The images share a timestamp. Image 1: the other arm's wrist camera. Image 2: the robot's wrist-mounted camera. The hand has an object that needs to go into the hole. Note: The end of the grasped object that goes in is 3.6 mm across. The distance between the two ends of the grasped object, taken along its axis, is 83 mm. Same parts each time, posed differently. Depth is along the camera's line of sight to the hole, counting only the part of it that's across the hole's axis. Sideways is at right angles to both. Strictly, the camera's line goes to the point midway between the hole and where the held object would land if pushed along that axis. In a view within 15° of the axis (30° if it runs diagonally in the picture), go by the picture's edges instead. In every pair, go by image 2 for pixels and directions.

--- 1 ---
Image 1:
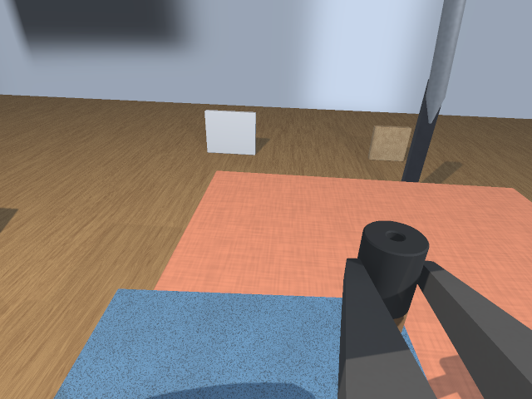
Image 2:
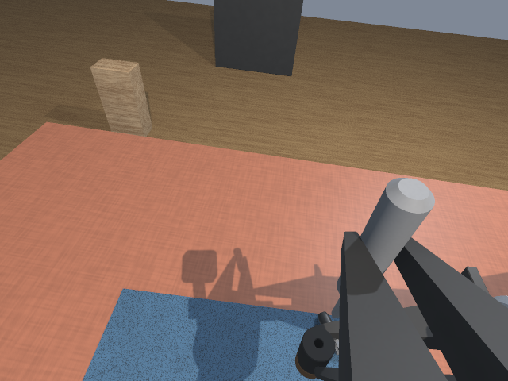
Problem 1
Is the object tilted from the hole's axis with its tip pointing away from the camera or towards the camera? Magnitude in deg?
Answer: Away, 3 degrees
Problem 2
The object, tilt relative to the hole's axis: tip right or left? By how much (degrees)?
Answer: Left, 2 degrees
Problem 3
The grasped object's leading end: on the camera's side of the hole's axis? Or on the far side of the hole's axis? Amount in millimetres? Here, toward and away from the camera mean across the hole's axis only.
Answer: Far side, 1.0 mm

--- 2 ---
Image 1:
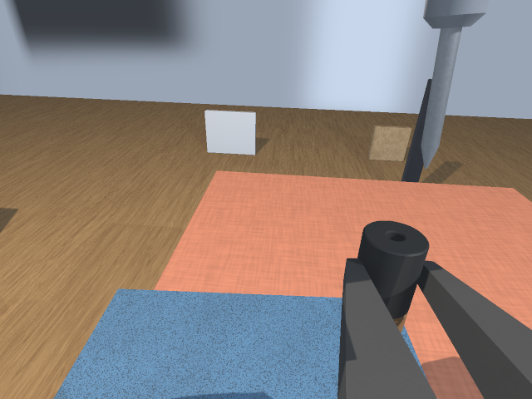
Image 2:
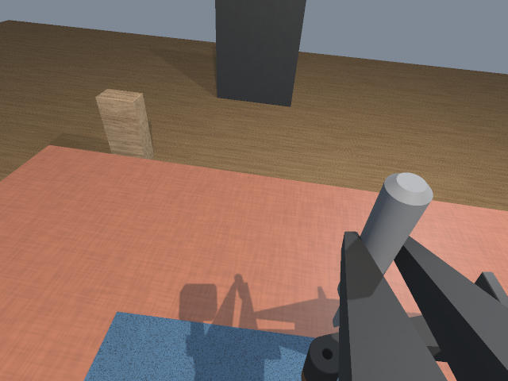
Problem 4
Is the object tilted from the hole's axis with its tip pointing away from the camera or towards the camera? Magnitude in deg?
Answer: Away, 5 degrees
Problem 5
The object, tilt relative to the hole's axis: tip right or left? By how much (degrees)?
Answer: Left, 3 degrees
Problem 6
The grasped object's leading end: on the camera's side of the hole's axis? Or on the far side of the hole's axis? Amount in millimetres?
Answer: Far side, 2.7 mm

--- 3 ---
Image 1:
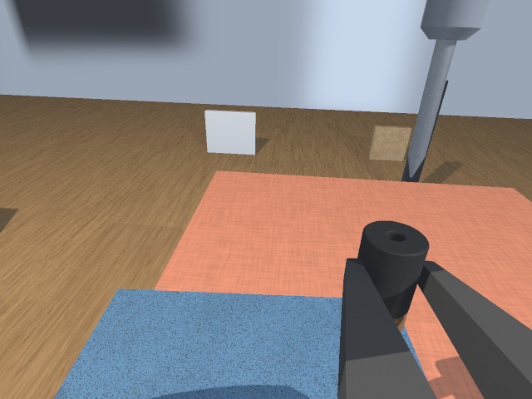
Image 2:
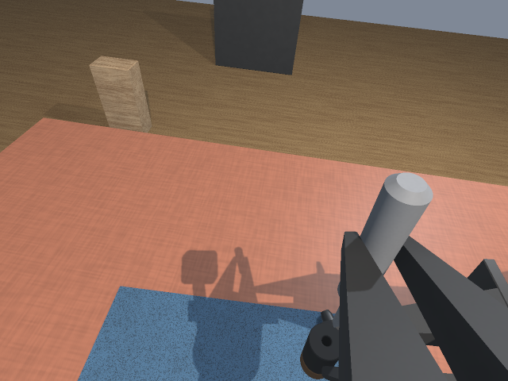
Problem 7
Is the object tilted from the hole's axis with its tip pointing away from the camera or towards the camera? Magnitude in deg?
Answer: 0 degrees
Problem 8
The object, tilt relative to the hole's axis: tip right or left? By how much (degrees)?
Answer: 0 degrees
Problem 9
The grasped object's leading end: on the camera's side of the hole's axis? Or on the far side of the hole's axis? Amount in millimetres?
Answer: 0.0 mm

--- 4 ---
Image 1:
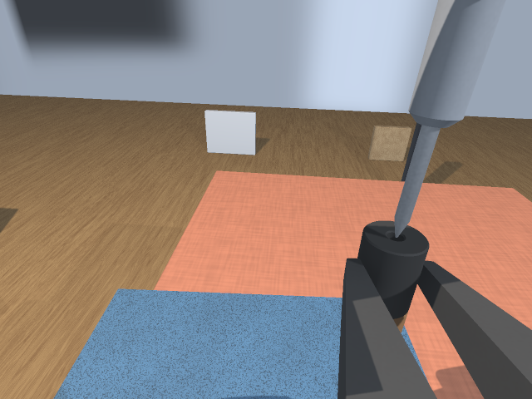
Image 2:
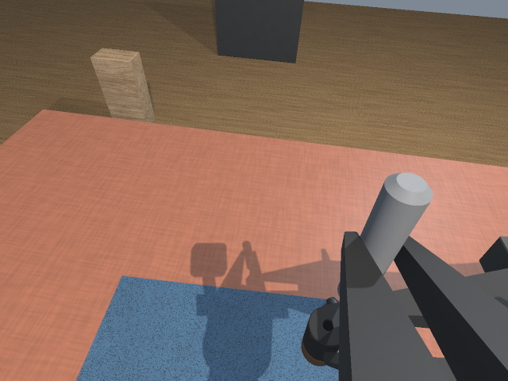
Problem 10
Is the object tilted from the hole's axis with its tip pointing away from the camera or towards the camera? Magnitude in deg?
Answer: Towards, 2 degrees
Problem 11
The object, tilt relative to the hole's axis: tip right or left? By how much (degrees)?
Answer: 0 degrees
